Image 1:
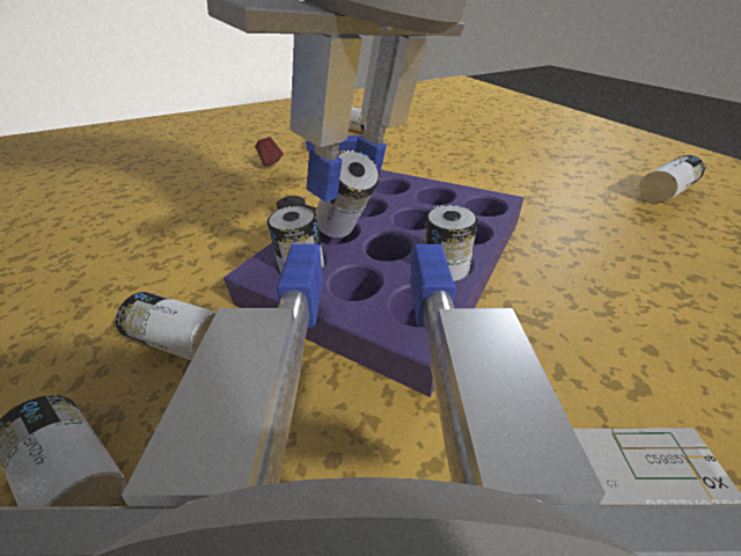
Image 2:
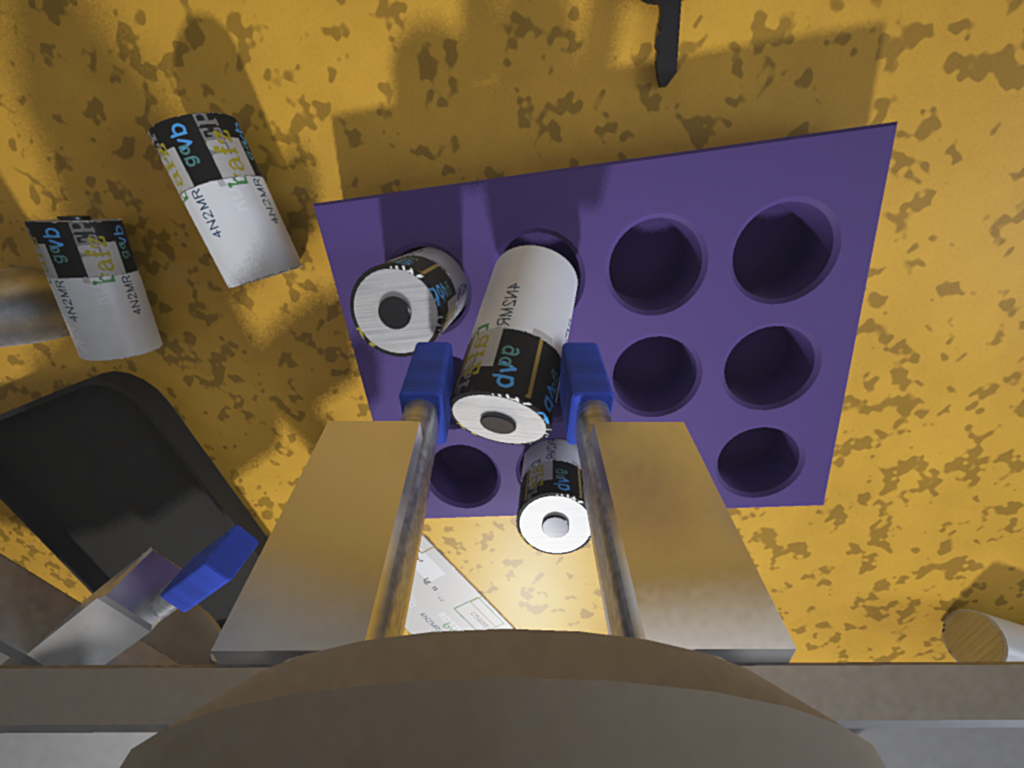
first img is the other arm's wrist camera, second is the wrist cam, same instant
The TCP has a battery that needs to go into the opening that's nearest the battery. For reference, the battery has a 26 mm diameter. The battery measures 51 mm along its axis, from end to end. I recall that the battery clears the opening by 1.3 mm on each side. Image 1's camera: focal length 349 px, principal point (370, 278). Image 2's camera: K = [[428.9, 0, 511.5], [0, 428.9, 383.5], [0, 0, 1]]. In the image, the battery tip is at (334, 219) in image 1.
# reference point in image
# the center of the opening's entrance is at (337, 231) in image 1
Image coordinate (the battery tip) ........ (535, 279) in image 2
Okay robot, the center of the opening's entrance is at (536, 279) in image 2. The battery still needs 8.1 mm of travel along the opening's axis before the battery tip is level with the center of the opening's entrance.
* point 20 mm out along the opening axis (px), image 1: (334, 203)
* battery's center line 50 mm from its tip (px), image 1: (356, 170)
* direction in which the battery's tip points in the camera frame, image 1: [-0.32, 0.37, 0.87]
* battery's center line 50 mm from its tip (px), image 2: (498, 421)
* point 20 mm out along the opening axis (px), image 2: (533, 291)
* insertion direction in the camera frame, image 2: [0.09, -0.39, 0.91]
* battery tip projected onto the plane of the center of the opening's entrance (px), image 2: (536, 275)
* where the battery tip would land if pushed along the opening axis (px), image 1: (335, 230)

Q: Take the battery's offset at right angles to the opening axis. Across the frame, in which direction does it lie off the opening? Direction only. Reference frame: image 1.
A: left

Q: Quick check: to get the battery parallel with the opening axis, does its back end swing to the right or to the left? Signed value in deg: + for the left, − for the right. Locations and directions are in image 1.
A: +17

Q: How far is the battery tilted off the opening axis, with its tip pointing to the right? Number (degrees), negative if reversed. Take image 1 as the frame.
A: -17

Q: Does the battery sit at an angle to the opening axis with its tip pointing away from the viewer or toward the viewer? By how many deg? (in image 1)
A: away, 30°

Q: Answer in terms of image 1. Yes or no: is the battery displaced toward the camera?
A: No

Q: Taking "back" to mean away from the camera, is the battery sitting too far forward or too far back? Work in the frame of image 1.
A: too far back
